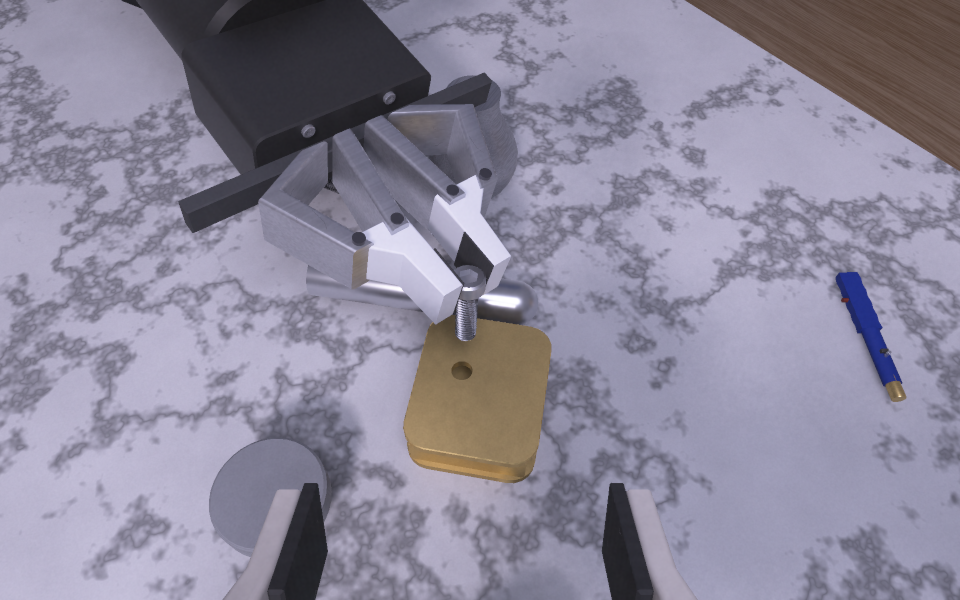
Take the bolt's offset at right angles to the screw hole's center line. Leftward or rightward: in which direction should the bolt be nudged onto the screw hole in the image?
Leftward
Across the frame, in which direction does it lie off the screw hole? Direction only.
right
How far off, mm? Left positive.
-1.8 mm
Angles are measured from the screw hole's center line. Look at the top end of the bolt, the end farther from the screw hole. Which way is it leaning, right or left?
Right
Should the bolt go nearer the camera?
Yes
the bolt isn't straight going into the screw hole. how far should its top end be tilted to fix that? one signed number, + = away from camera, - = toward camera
-8°
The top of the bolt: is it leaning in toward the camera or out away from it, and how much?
Out away from the camera, 8 degrees
